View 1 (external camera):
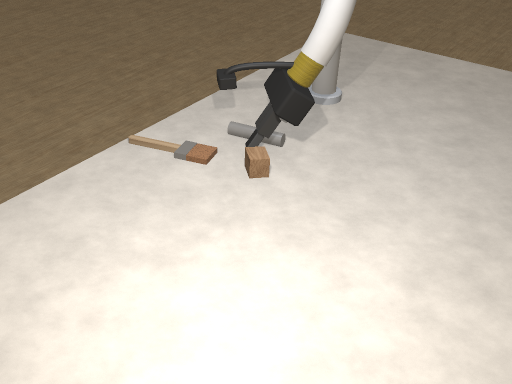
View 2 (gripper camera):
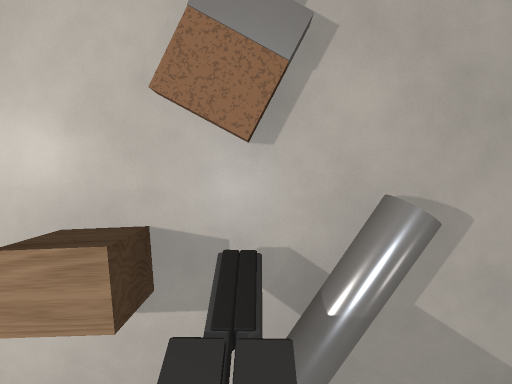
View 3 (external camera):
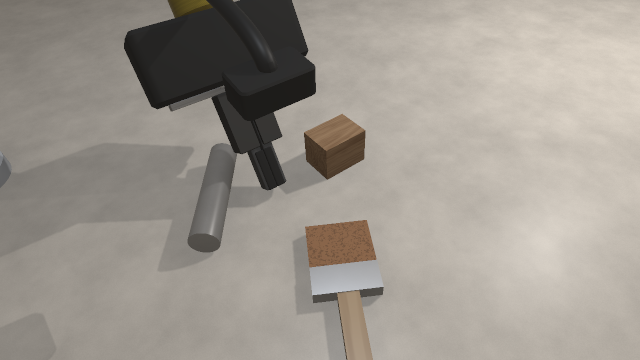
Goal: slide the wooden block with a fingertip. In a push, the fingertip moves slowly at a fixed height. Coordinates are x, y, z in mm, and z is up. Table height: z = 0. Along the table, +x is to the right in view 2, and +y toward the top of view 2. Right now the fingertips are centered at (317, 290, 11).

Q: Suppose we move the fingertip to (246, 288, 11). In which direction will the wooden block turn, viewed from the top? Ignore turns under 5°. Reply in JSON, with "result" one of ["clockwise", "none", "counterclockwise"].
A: {"result": "none"}

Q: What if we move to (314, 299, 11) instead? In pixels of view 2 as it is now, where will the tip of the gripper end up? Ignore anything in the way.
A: (236, 244)
